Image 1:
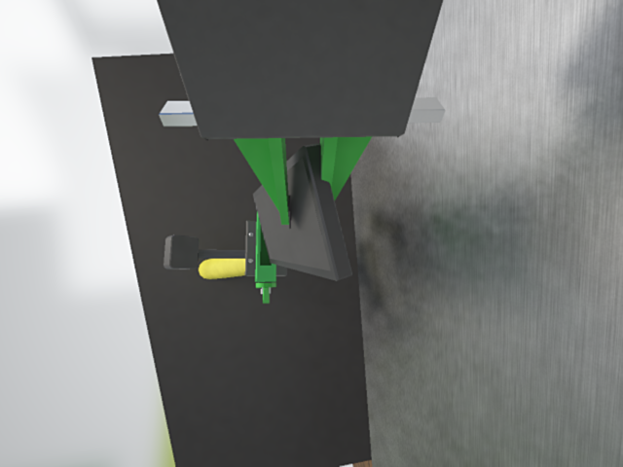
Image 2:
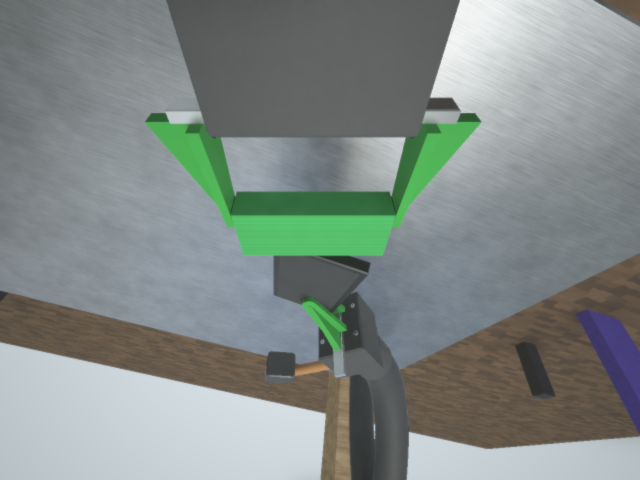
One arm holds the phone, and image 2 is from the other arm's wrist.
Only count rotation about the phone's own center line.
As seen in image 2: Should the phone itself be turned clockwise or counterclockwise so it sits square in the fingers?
Counterclockwise
